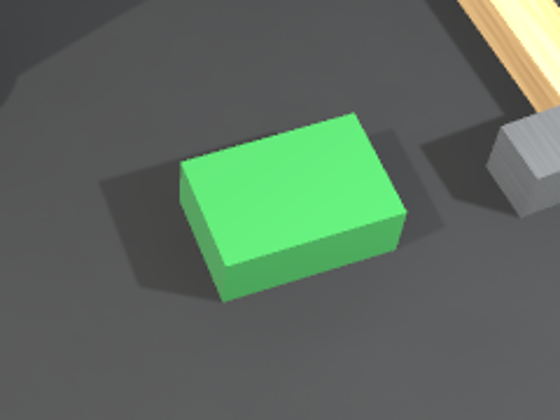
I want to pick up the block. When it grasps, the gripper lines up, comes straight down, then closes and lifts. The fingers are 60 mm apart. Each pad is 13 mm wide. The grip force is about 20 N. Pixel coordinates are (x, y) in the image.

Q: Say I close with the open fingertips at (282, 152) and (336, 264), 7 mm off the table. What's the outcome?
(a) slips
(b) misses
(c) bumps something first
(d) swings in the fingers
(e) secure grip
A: e
